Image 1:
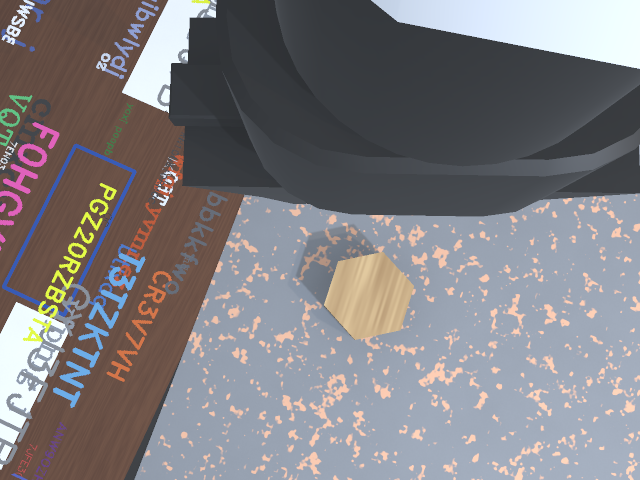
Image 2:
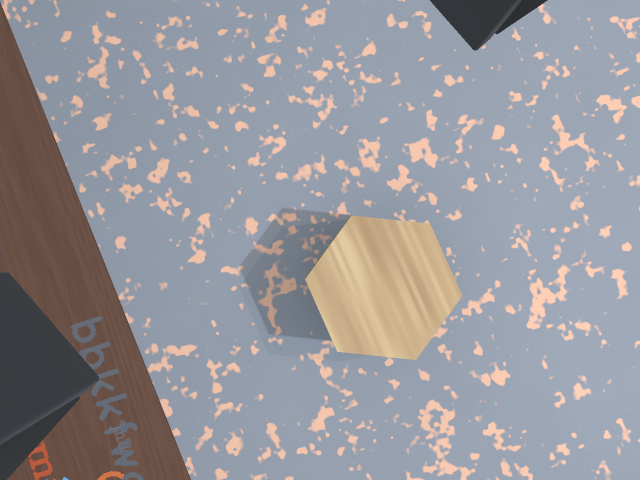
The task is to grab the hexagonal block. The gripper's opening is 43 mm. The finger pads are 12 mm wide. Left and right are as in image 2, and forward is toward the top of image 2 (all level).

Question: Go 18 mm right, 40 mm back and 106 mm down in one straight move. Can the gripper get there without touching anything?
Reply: Yes
